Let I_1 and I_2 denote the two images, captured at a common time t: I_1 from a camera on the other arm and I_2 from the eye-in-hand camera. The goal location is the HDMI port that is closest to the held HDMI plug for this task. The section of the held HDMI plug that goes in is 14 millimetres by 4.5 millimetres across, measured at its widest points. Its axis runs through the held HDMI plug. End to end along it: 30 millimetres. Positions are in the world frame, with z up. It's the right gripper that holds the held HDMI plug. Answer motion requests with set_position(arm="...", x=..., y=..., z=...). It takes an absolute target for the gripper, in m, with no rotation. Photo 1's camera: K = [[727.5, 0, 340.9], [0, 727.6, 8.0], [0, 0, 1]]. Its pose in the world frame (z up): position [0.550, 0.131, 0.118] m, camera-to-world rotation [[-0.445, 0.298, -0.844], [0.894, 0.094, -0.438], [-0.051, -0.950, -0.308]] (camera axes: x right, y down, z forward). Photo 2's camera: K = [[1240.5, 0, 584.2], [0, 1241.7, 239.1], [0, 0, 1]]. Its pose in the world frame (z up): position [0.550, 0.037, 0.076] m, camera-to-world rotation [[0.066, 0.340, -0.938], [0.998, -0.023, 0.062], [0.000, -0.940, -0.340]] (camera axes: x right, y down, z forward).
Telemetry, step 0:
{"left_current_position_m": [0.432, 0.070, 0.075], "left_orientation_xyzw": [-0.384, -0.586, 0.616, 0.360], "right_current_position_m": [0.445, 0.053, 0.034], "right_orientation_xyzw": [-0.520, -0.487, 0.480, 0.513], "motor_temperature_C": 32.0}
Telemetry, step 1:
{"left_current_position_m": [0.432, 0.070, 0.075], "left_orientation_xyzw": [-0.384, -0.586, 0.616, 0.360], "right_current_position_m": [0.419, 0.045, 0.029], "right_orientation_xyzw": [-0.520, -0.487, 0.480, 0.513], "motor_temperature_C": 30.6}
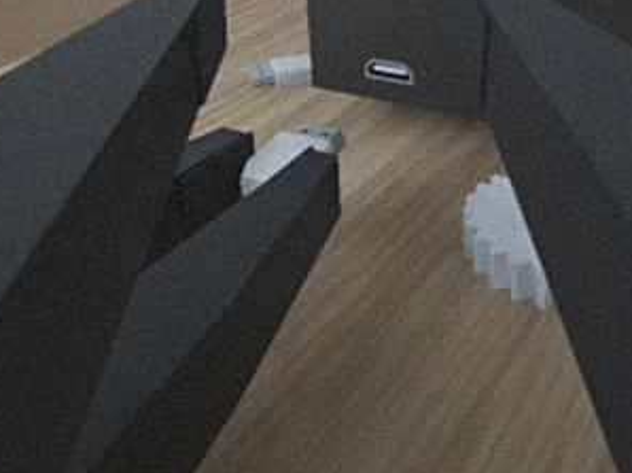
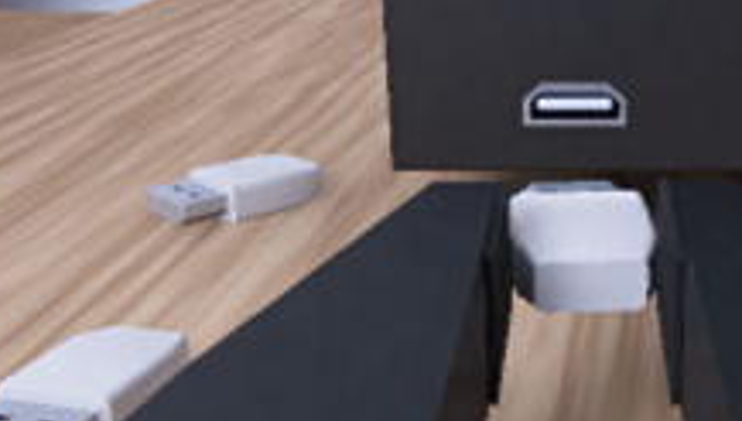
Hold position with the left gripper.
set_position(arm="left", x=0.432, y=0.070, z=0.075)
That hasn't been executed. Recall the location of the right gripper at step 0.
[0.445, 0.053, 0.034]
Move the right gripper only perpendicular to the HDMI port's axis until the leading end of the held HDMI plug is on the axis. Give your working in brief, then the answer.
Now at [0.419, 0.045, 0.029]
Move by [0.000, 0.000, 0.003]
x: 0.419 + 0.000 = 0.419
y: 0.045 + 0.000 = 0.045
z: 0.029 + 0.003 = 0.032
So: set_position(arm="right", x=0.419, y=0.045, z=0.032)
